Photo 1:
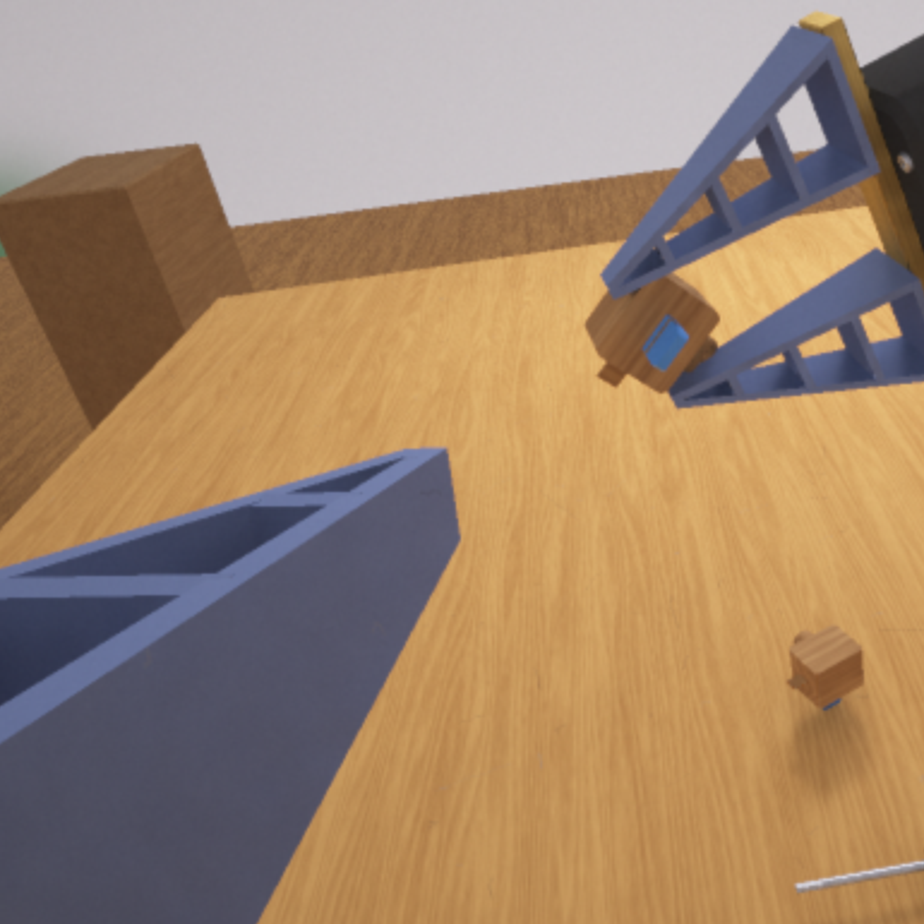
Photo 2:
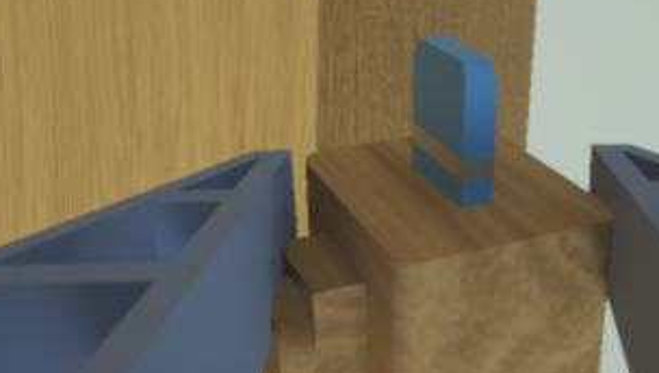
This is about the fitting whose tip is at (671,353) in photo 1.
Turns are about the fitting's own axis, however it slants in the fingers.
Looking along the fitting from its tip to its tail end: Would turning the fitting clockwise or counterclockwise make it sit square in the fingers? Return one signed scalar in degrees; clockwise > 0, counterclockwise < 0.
+26

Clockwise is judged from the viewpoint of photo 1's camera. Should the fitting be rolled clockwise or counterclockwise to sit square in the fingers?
clockwise
